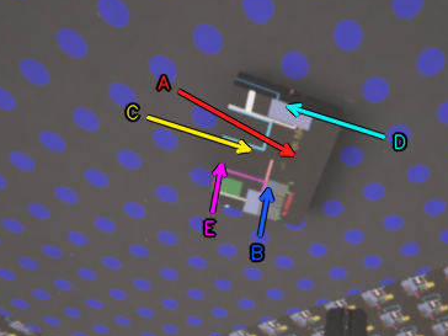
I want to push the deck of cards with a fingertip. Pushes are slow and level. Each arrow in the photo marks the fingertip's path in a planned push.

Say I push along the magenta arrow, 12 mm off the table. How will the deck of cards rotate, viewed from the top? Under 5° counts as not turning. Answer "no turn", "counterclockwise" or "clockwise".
clockwise
